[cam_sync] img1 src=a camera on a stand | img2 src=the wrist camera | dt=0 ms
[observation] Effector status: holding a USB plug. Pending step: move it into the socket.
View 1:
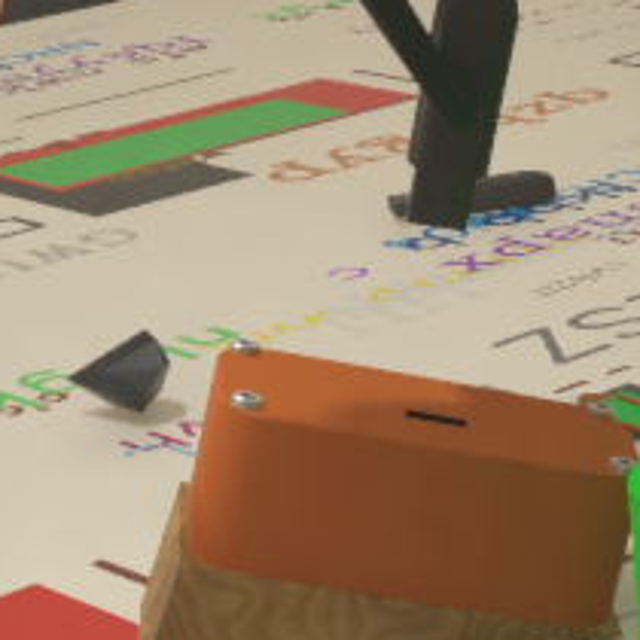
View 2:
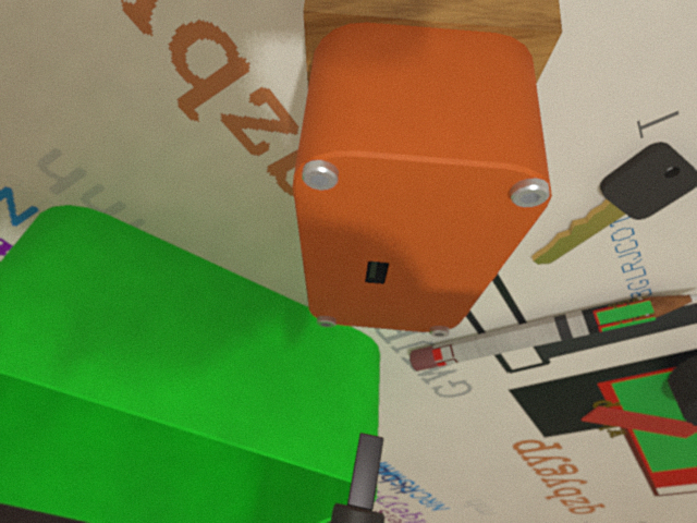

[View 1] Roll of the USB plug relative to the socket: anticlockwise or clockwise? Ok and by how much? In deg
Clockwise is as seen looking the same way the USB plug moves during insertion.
anticlockwise, 2°
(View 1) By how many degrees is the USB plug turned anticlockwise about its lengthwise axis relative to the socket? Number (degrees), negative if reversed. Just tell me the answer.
2
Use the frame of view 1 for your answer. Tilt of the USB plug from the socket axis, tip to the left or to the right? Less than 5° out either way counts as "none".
none
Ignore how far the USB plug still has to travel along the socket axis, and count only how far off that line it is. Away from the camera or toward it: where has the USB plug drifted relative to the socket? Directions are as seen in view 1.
Toward it
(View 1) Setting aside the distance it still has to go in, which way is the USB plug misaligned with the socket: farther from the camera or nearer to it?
Nearer
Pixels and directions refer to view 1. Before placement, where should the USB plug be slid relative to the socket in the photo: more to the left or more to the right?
It should be slid more to the right.
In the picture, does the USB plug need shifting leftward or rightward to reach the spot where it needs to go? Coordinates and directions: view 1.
It needs shifting rightward.
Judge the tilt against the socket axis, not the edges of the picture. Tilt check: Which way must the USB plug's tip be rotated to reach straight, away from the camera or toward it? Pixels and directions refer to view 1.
The tip must be rotated 7° toward the camera.
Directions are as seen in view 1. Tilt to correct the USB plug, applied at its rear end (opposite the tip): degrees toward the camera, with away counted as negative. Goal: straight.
-7°
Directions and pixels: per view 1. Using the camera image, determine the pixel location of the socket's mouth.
(436, 418)
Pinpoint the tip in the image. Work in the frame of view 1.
(435, 223)
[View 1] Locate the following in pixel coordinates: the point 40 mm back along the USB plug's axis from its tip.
(473, 33)
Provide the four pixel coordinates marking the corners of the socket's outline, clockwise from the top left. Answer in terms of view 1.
(404, 409), (466, 420), (468, 428), (406, 417)
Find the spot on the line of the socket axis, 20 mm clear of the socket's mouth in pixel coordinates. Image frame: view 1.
(457, 325)
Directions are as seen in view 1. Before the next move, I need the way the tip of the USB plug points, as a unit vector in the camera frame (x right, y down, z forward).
[-0.22, 0.92, 0.32]
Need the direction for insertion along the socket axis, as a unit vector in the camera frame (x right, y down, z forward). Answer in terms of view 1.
[-0.24, 0.95, 0.21]
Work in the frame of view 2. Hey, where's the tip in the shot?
(370, 439)
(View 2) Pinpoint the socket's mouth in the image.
(376, 273)
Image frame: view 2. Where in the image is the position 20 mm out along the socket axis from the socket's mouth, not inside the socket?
(371, 352)
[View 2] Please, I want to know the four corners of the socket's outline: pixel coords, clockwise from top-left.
(367, 260), (389, 262), (384, 284), (364, 282)
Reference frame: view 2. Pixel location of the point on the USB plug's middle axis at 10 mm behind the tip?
(361, 496)
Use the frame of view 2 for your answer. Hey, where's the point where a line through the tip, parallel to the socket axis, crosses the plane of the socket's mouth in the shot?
(380, 257)
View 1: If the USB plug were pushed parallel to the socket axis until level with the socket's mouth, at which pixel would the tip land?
(393, 410)
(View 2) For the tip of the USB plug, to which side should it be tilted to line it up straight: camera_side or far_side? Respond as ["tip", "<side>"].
["tip", "camera_side"]
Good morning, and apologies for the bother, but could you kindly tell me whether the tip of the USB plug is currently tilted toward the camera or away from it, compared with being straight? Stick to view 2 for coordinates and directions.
Away
